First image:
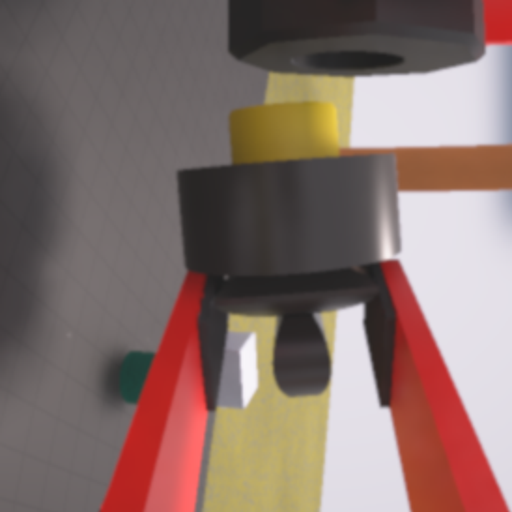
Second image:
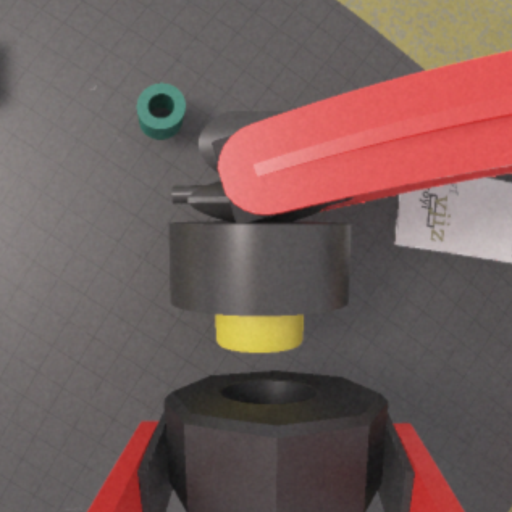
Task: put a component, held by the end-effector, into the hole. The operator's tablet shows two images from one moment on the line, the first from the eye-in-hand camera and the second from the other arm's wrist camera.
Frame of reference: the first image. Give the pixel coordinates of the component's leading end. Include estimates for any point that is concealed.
[281, 108]
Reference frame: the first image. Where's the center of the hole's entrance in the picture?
[348, 61]
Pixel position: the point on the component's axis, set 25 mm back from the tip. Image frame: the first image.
[290, 218]
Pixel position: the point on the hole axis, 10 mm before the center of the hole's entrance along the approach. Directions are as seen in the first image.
[349, 105]
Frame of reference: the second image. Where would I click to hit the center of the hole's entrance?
[268, 390]
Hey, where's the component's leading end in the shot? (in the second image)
[259, 342]
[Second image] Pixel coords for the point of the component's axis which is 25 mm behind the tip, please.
[259, 254]
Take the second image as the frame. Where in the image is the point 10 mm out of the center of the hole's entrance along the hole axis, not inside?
[268, 353]
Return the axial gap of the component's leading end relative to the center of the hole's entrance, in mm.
10.2
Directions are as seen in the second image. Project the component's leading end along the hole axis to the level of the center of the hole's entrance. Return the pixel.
[259, 377]
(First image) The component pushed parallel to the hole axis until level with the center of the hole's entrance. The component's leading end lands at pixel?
[281, 63]
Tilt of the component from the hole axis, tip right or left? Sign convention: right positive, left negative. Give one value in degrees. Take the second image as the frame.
0
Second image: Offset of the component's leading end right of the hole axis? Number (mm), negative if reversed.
-2.5
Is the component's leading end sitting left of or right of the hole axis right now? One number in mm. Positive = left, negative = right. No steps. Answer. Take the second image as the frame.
2.5
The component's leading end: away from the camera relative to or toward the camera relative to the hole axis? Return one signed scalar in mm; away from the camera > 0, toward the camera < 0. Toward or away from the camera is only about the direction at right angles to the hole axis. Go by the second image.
15.2
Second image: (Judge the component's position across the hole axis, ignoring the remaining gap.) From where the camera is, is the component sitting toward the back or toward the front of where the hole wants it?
back
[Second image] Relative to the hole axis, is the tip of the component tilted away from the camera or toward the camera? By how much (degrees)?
4° away
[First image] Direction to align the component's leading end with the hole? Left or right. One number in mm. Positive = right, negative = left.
15.3
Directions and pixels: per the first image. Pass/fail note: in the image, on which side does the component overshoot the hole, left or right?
Left
